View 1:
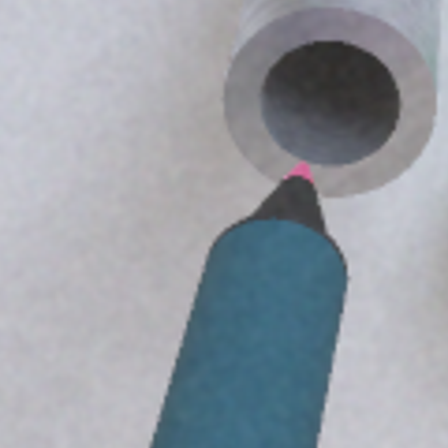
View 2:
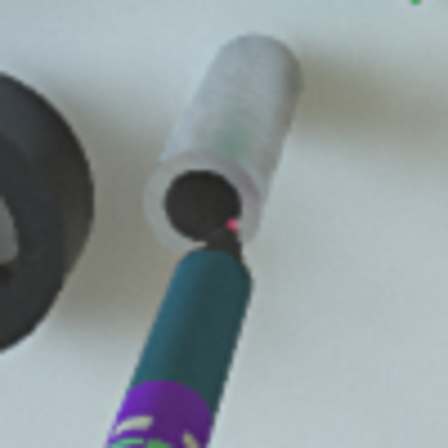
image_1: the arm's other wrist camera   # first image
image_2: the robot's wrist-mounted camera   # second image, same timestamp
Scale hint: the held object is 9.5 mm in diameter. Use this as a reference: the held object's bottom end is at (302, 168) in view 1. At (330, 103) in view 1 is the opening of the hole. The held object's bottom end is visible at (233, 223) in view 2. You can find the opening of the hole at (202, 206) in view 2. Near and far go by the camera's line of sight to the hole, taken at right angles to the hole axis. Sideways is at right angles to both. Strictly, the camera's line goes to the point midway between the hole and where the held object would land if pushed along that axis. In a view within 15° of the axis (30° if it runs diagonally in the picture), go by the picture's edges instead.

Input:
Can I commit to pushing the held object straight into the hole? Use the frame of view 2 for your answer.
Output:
No. Swing the held object's back end 2° toward the viewer, pivoting on its leading end. Shift the held object 0.0045 m to the left. Then slide it straight in.
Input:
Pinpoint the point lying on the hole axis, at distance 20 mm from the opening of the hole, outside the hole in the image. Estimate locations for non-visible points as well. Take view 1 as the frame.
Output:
(313, 234)
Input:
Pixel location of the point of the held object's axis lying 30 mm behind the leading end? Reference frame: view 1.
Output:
(251, 379)
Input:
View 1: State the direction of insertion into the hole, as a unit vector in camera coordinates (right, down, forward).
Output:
[-0.11, -0.42, 0.90]
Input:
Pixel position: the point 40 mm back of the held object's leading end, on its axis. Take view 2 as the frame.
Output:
(177, 388)
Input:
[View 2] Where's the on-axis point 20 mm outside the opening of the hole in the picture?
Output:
(175, 271)
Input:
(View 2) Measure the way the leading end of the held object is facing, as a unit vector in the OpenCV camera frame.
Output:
[0.04, -0.37, 0.93]
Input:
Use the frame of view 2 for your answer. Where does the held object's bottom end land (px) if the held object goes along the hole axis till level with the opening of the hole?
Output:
(236, 215)
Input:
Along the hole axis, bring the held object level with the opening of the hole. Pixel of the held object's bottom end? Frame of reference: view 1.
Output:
(304, 153)
